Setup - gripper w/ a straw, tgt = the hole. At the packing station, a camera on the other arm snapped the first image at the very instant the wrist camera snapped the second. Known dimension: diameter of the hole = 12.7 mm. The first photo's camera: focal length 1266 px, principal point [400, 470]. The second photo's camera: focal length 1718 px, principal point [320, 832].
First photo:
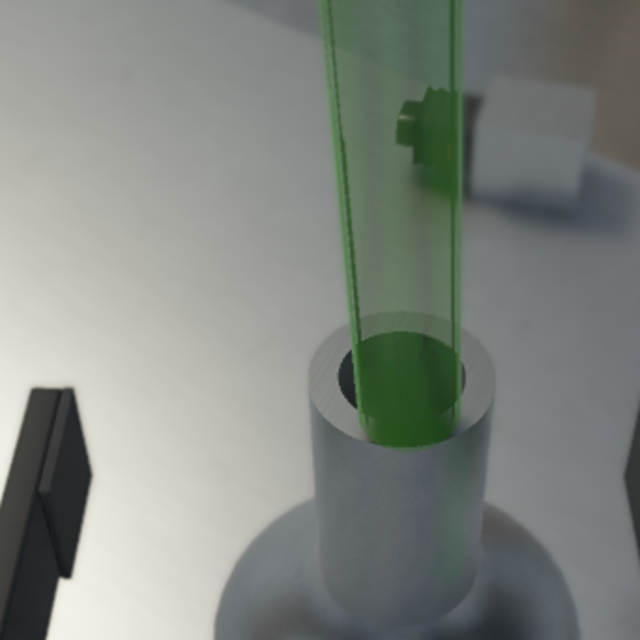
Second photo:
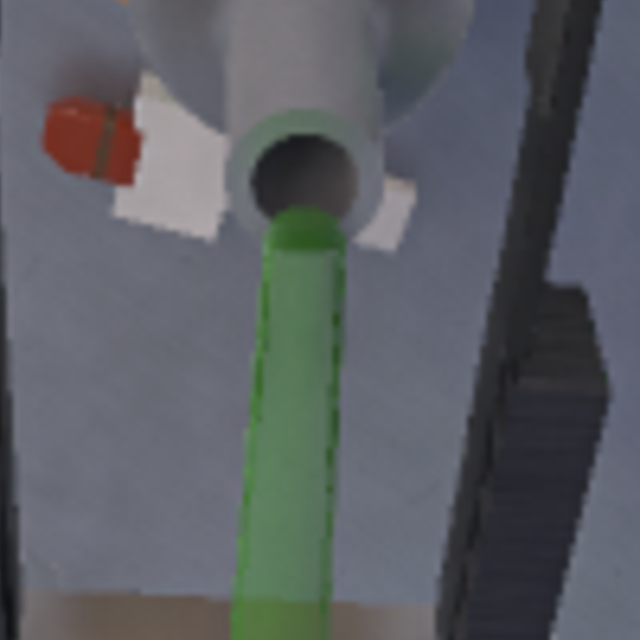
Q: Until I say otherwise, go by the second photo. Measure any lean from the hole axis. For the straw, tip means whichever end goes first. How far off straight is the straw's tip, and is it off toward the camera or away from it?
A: 2°, toward the camera
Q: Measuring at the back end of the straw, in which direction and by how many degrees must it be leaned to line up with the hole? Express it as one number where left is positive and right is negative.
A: -3°
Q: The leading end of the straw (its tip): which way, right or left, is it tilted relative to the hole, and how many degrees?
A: Right, 3°
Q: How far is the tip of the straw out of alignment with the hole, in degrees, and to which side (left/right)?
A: 3 degrees, right
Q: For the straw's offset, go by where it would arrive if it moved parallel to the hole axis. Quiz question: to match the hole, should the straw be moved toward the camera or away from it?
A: Toward it
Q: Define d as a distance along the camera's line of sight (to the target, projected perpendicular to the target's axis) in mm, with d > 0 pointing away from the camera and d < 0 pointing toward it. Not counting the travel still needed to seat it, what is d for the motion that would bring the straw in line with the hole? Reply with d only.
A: -7
